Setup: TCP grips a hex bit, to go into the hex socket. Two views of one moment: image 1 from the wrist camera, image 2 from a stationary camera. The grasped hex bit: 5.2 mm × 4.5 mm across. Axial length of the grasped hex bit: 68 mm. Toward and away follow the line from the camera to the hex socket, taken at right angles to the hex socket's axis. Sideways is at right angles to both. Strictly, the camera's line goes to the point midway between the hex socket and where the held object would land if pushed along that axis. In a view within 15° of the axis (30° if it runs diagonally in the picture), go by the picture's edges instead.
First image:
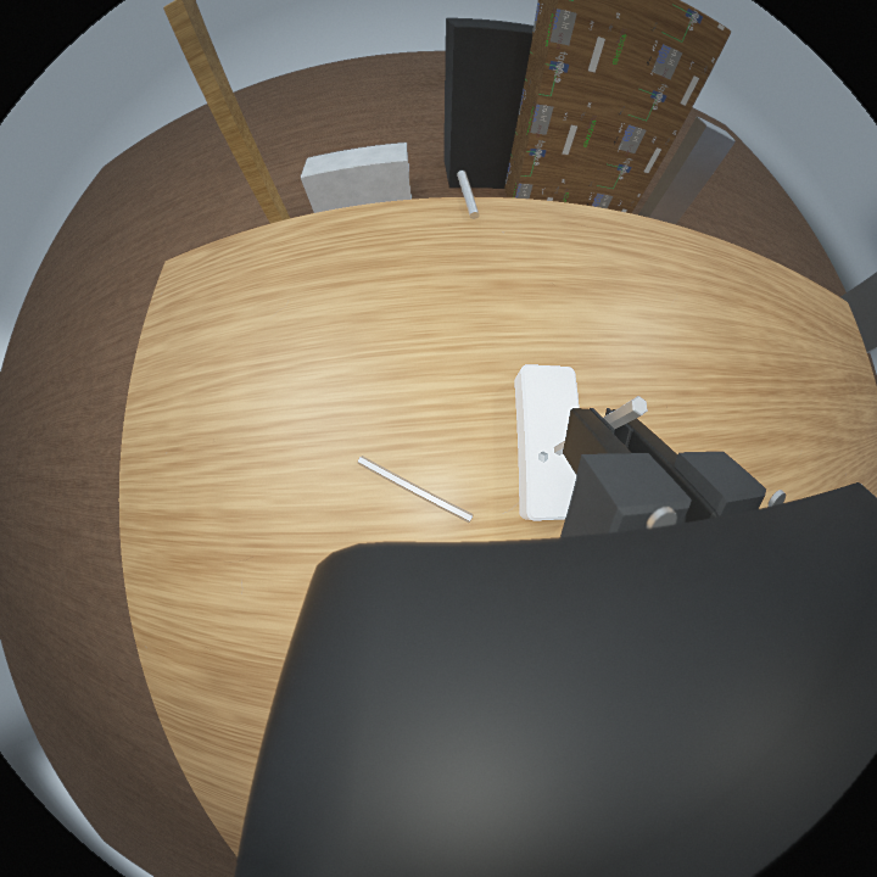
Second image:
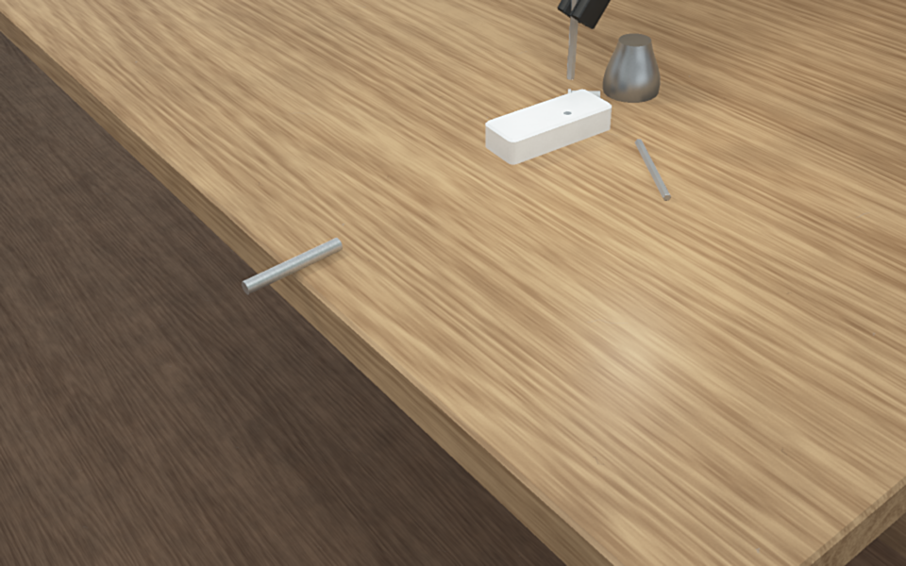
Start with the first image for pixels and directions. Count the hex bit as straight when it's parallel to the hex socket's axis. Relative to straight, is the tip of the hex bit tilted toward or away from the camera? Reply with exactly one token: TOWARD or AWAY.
AWAY
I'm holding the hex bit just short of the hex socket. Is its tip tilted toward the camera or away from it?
Away from the camera.
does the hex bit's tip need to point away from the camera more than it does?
no
